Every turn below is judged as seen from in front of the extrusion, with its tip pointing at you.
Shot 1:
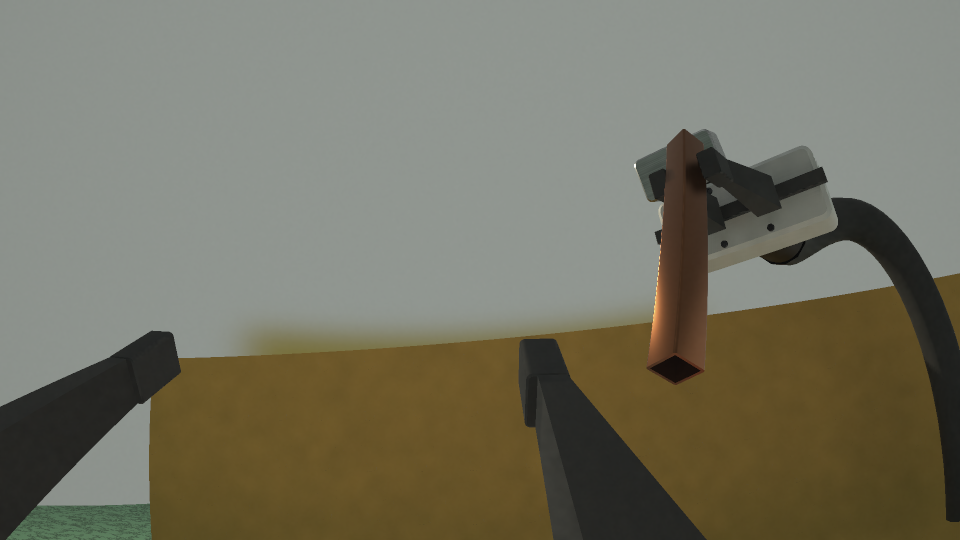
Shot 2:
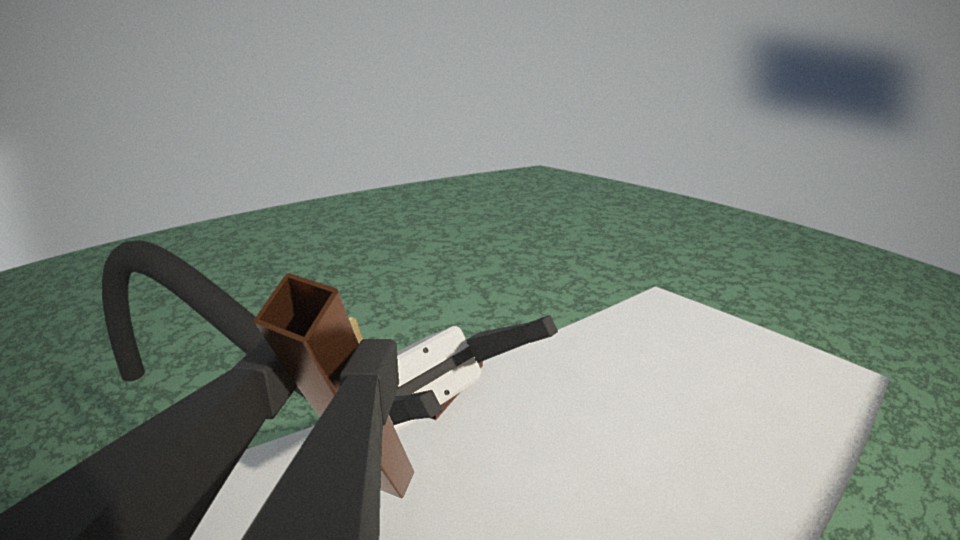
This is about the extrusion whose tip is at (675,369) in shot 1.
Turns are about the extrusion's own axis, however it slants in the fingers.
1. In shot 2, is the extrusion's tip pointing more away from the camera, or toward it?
Away

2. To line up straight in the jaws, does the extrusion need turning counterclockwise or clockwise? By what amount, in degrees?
Clockwise, 19.6 degrees
